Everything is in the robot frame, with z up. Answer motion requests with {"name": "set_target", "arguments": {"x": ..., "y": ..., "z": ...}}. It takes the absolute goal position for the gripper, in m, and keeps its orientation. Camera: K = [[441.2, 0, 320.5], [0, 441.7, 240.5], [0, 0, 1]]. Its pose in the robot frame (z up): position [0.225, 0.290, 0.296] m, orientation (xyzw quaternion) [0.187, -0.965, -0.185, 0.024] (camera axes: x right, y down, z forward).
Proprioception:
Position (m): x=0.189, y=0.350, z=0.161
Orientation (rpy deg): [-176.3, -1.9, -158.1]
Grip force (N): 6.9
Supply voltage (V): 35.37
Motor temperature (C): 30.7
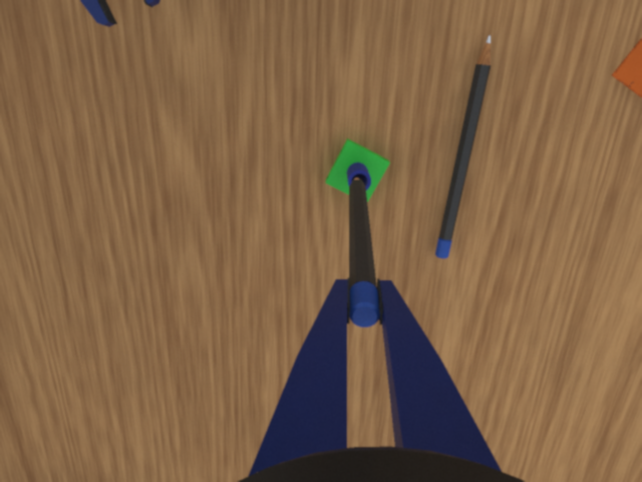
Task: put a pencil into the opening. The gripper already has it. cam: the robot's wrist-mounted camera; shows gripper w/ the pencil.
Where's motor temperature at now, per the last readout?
30.7 C
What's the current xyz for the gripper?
x=0.189, y=0.350, z=0.161
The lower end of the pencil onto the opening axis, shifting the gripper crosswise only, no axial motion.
{"name": "set_target", "arguments": {"x": 0.186, "y": 0.352, "z": 0.161}}
